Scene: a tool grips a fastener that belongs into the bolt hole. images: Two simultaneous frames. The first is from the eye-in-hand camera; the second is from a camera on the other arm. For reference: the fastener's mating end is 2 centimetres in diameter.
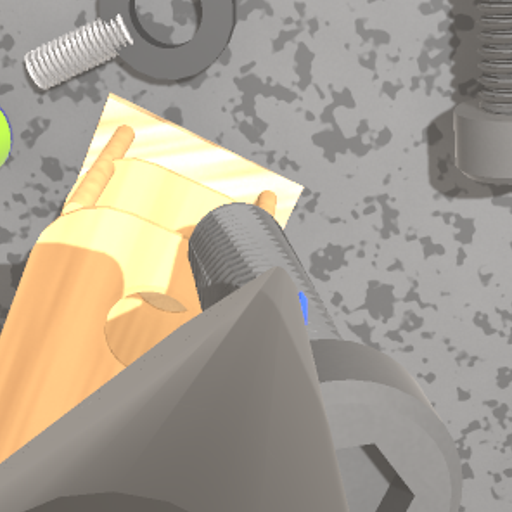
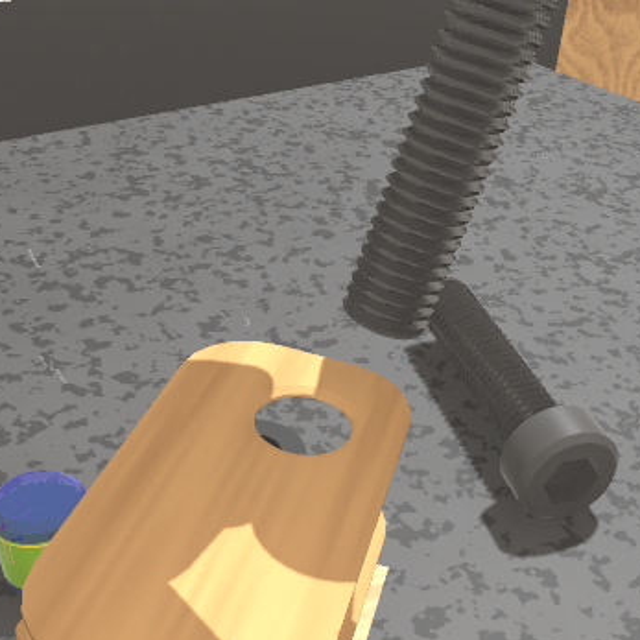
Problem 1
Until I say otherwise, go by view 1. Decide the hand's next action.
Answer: Swing the fastener's rear end 10° to the left and 7° away from the viewer, pivoting on its tip. Move the fastener 11.8 mm to the left and 29.1 mm away from the viewer. Then guide it straight in.

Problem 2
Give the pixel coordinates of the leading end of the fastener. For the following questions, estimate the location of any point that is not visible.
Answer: [237, 249]

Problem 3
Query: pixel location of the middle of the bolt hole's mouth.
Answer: [150, 336]

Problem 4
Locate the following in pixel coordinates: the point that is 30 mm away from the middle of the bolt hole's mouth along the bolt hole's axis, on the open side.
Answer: [127, 402]

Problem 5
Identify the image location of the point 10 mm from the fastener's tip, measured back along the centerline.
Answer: [243, 264]

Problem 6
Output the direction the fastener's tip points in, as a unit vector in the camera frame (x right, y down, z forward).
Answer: [-0.18, -0.42, 0.89]

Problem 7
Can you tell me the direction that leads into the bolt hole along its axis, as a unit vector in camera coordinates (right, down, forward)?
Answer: [0.02, -0.48, 0.88]

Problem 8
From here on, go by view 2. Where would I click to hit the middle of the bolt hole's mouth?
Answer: [304, 419]

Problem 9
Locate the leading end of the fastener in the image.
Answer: [383, 318]

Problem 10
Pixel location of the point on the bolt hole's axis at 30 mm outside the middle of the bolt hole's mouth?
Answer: [320, 291]

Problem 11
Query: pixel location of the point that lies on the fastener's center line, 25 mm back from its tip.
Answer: [422, 214]

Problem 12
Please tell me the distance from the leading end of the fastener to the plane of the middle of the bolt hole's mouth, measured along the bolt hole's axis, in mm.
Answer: 9.6

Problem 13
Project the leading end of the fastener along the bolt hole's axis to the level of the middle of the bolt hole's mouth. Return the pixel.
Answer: [376, 354]

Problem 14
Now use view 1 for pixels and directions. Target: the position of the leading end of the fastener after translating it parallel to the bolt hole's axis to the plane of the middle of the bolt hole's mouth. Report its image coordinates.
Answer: [241, 232]

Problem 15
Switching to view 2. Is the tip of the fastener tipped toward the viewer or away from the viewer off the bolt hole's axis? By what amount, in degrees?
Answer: 7° toward

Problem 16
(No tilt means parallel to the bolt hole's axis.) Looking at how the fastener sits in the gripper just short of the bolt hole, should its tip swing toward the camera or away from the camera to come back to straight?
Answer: Its tip should swing 7° away from the camera.
